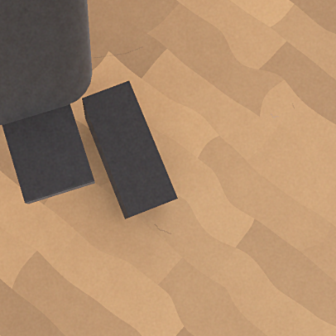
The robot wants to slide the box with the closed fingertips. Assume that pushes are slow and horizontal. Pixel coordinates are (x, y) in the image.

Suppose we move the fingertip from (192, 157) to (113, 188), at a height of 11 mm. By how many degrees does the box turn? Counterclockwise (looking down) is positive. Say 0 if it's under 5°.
-45
